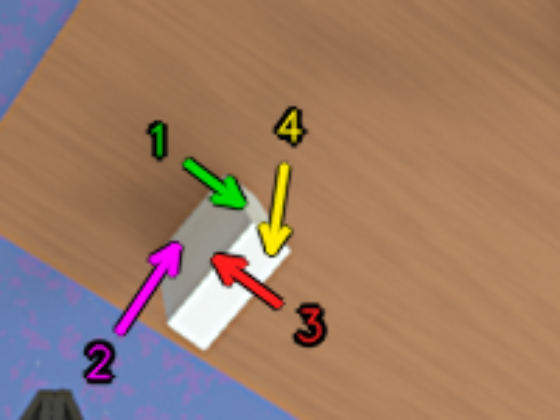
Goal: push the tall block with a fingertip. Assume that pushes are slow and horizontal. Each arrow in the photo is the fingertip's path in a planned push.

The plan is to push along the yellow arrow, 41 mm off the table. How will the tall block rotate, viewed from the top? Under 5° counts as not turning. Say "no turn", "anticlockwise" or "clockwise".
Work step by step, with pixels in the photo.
The push goes from [284, 167] to [271, 250].
In the photo, it goes mostly down.
The center of mass is at [215, 254]. Projected to the push's height, it's at [219, 265].
The push's line passes right of the center of mass.
Pushing down, right of the center of mass, turns it clockwise.
Answer: clockwise
